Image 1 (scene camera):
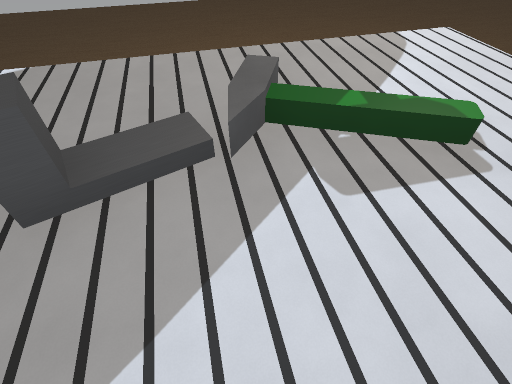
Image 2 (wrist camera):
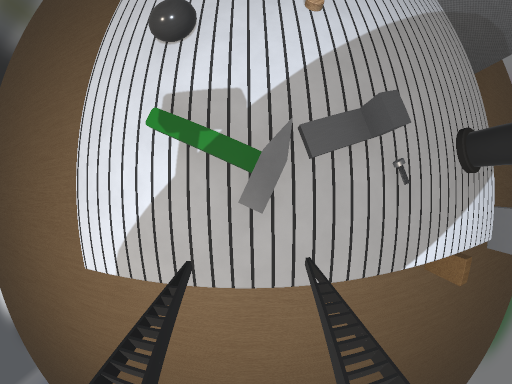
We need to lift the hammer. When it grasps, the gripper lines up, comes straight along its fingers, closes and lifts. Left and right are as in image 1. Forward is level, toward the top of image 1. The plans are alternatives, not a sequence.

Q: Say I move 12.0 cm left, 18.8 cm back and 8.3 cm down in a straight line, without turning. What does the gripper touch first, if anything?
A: The stepped solid steel block

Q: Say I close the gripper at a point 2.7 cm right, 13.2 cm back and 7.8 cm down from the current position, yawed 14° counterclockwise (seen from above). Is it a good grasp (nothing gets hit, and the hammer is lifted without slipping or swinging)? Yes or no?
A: No

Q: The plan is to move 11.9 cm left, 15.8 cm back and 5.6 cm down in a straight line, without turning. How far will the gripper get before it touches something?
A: All the way

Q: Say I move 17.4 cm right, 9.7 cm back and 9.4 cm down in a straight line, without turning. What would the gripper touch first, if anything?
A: The hammer
